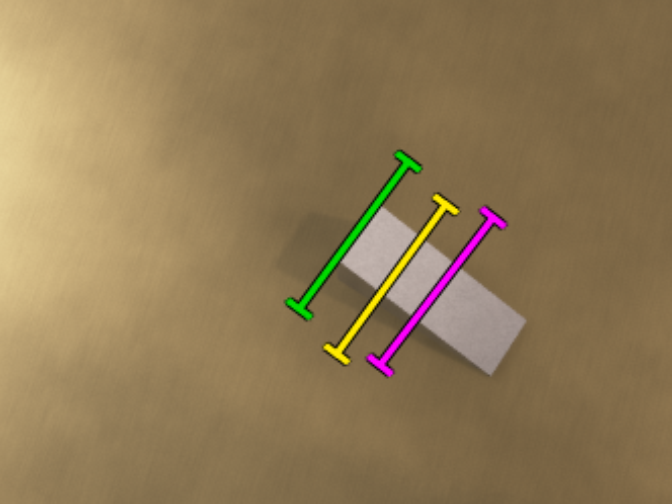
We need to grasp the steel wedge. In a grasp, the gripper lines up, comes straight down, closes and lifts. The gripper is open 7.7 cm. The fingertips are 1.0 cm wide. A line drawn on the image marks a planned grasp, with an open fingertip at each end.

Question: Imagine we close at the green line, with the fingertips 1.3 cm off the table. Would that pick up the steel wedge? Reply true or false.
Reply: false
